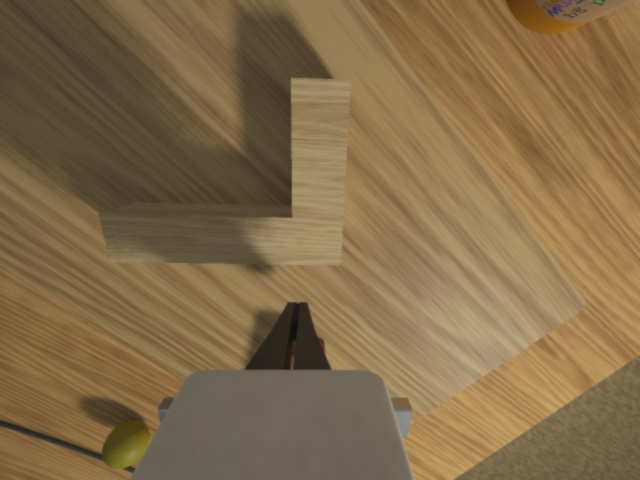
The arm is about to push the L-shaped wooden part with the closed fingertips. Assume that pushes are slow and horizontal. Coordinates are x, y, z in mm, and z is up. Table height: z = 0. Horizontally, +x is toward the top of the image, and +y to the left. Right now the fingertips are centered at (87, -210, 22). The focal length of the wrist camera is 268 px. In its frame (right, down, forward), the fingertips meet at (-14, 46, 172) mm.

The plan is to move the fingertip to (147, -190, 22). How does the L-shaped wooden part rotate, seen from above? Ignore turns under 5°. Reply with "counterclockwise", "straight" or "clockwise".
straight

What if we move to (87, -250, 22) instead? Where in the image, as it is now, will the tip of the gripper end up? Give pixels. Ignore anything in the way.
(359, 310)

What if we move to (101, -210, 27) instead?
(296, 294)
